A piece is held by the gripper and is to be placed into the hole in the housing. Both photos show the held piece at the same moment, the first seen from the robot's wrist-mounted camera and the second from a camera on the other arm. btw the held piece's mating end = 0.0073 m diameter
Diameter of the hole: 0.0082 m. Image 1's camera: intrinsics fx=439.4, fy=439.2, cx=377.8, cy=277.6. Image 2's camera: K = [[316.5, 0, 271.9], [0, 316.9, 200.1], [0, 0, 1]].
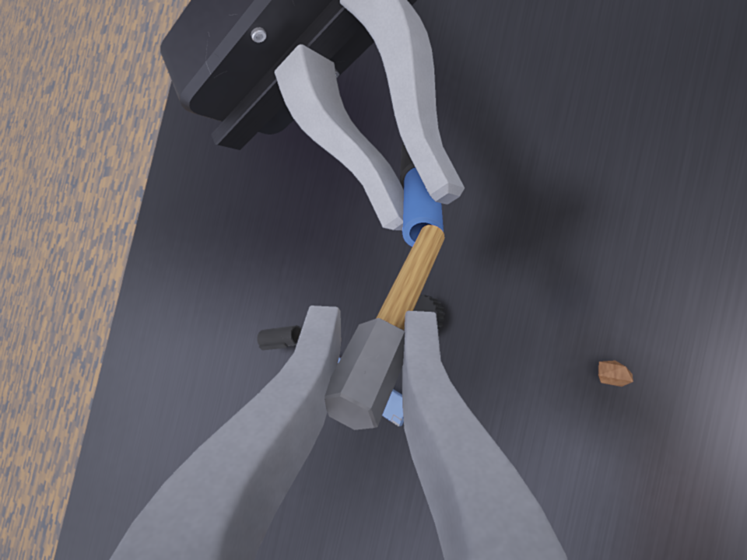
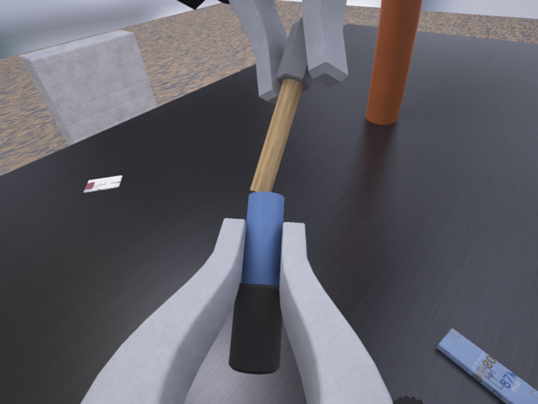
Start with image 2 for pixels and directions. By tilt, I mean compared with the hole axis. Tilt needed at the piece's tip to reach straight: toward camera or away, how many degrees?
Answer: Toward, 13°
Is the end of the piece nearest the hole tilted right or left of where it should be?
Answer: left
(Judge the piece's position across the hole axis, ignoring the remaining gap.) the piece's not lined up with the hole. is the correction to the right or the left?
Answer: to the right
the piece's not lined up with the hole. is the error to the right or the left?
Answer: to the left
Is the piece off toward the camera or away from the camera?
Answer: away from the camera
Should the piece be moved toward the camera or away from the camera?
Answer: toward the camera
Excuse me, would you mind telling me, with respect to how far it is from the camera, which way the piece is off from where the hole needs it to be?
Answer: Too far from the camera
